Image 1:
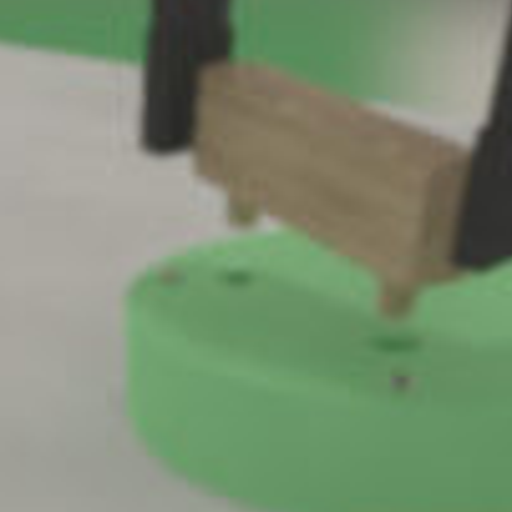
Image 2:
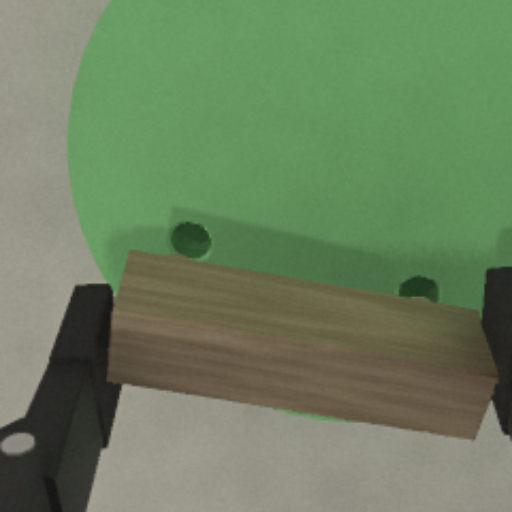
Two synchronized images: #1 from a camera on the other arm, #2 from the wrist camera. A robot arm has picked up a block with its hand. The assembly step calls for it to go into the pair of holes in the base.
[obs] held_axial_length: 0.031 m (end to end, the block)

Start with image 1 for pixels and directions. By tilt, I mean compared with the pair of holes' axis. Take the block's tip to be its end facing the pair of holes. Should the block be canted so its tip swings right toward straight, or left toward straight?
Right
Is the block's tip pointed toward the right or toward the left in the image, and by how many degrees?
Toward the left, 6°
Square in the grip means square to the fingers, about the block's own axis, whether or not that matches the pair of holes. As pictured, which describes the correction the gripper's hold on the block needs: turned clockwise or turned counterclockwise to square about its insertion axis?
It needs to be turned counterclockwise.
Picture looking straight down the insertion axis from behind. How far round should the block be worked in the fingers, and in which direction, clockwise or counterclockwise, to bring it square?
14° counterclockwise
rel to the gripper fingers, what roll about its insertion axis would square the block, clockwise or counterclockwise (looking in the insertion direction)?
counterclockwise
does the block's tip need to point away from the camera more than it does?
no
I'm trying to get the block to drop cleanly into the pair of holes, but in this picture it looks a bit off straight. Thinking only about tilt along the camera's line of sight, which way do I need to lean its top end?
Away from the camera
